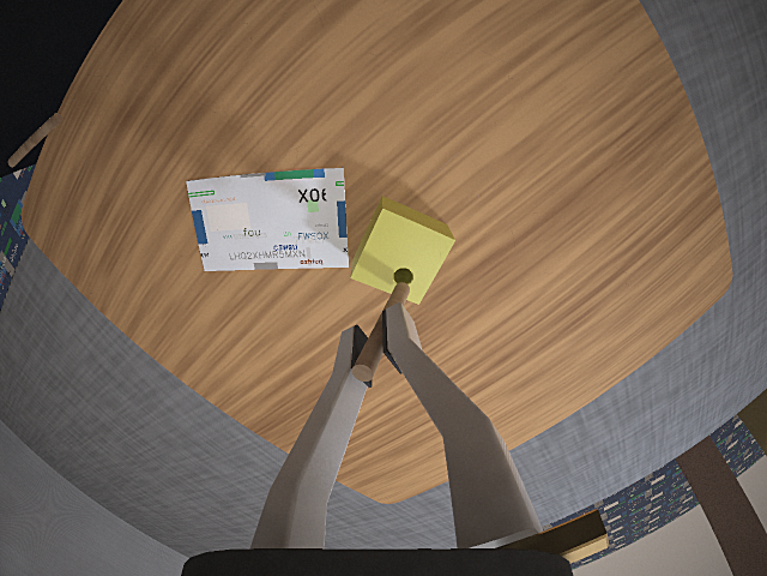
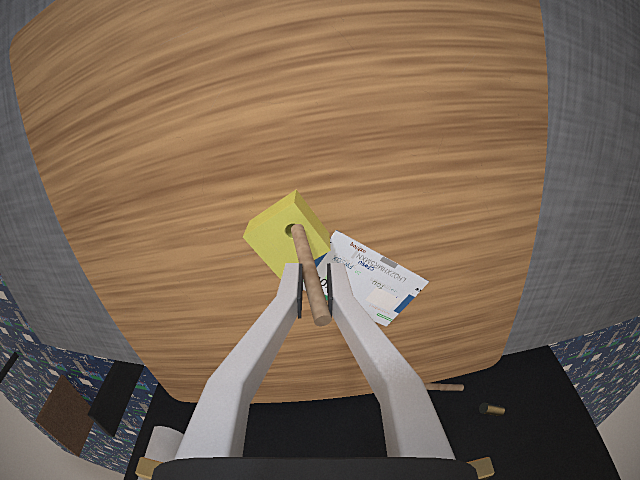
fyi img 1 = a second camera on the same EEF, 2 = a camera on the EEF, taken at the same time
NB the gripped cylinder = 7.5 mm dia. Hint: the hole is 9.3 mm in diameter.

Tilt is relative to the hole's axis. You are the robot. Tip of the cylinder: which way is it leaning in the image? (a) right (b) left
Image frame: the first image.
a
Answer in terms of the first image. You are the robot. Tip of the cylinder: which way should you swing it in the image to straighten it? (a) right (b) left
b
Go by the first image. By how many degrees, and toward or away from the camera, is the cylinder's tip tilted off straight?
4 degrees, away from the camera.
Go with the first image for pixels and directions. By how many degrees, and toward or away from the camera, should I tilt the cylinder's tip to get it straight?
4 degrees, toward the camera.
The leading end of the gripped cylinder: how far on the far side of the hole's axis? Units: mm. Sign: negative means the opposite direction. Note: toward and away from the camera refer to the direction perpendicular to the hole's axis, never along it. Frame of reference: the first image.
4.4
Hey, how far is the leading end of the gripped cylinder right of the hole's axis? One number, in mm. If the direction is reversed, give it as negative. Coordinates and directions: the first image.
-1.0
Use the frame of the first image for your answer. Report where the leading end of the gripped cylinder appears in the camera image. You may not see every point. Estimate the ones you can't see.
[402, 289]
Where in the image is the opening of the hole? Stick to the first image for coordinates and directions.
[403, 277]
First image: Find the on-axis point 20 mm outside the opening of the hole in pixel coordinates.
[405, 298]
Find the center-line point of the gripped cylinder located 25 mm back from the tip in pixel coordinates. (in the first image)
[390, 315]
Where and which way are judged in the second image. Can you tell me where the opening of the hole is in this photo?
[293, 231]
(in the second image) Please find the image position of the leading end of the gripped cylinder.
[297, 229]
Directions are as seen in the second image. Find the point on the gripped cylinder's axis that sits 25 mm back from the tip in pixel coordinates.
[305, 258]
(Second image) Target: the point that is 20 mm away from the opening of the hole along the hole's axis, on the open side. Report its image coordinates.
[291, 249]
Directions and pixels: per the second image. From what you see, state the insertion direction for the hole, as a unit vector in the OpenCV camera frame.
[0.00, -0.49, 0.87]
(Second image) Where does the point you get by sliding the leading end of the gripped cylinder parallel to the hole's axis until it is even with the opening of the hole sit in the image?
[297, 225]
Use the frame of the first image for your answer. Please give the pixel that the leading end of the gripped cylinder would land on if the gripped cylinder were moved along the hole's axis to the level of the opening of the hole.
[401, 285]
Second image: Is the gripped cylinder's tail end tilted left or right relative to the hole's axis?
right
